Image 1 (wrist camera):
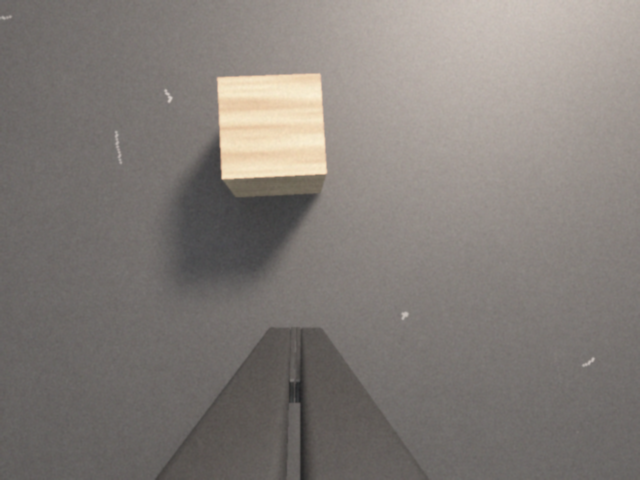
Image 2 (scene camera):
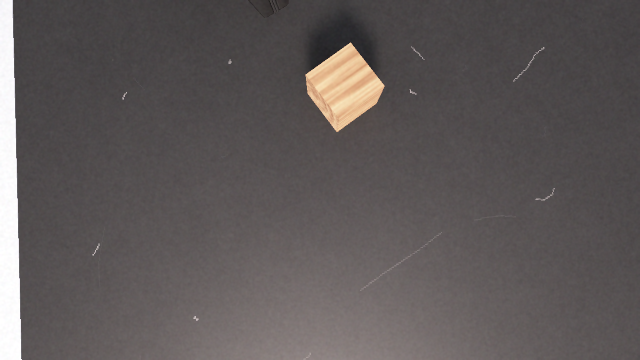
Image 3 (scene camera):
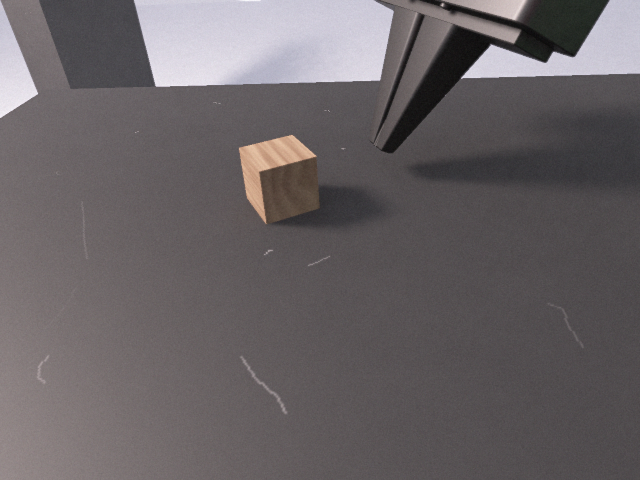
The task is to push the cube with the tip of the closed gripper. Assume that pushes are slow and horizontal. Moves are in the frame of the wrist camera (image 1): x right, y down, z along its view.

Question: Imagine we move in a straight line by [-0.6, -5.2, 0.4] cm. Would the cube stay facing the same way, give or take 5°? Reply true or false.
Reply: true
